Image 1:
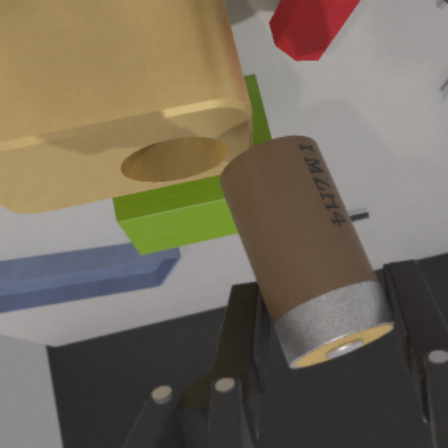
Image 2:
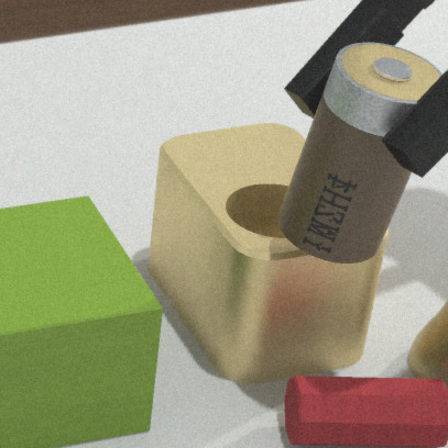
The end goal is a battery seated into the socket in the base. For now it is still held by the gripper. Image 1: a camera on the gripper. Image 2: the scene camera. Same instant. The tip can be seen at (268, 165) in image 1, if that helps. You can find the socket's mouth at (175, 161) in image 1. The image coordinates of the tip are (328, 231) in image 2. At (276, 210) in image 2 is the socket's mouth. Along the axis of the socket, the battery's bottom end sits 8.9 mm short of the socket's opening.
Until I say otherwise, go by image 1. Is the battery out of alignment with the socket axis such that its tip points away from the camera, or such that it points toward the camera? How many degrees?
6 degrees away
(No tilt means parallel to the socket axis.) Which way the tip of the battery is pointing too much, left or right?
It points too much to the left.
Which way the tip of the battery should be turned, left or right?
It should be turned to the right.
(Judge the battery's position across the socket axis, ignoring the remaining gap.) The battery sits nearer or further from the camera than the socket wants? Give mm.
Nearer, 2.0 mm.
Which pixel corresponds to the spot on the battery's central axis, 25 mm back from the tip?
(297, 235)
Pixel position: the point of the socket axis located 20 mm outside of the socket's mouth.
(188, 220)
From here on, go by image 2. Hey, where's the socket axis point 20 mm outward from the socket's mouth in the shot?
(284, 159)
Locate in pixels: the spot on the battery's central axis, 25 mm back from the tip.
(353, 169)
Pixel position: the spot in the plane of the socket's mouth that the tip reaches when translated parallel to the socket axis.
(324, 253)
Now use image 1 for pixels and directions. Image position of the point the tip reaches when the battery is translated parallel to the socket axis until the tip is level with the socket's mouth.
(262, 139)
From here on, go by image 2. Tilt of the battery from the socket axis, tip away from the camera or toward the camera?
away
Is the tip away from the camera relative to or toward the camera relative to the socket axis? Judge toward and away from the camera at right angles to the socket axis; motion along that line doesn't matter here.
toward
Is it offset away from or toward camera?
Toward
